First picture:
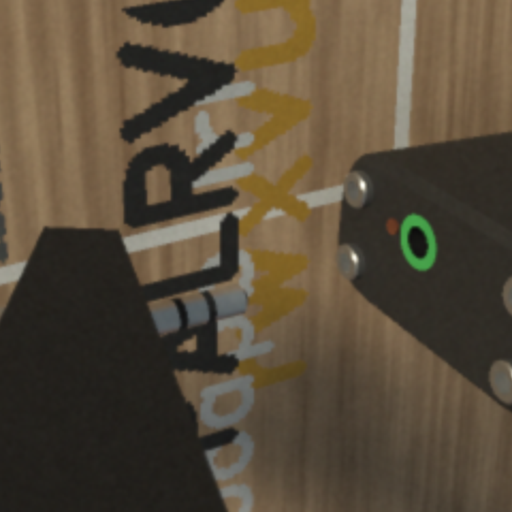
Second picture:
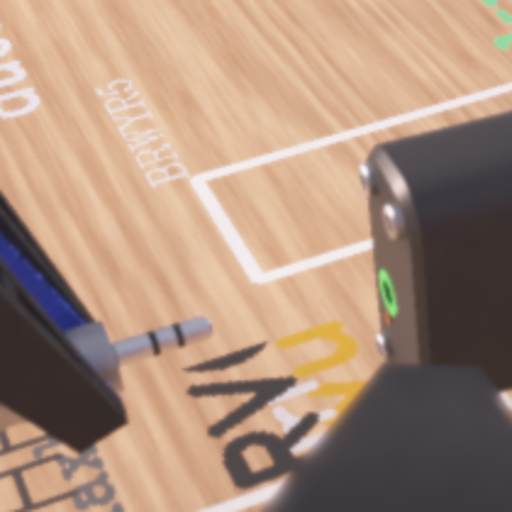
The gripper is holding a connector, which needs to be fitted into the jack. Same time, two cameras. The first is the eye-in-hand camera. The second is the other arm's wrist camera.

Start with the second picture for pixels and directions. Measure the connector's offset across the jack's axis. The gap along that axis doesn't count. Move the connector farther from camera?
Yes
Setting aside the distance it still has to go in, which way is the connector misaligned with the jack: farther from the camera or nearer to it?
Nearer
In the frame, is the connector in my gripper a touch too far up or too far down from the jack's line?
up
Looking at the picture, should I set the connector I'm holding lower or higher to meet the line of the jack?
lower
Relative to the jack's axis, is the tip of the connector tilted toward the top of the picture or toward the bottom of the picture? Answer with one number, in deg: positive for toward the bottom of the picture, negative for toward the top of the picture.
-2
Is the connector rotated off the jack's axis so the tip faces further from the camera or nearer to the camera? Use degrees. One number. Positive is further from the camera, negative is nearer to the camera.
2
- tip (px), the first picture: (243, 297)
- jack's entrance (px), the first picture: (418, 242)
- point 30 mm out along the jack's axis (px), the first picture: (198, 284)
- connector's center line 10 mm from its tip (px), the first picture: (161, 318)
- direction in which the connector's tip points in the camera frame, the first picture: [0.92, -0.17, 0.36]
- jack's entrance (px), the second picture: (388, 292)
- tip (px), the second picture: (210, 325)
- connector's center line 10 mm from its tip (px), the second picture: (140, 347)
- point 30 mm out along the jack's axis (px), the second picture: (186, 348)
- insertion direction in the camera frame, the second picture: [0.93, -0.28, 0.25]
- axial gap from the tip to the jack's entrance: 26 mm
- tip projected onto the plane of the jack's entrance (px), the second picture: (387, 277)
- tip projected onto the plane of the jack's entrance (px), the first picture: (435, 259)
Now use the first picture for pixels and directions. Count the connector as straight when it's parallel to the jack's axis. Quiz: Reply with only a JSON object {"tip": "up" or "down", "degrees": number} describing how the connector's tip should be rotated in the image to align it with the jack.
{"tip": "down", "degrees": 2}
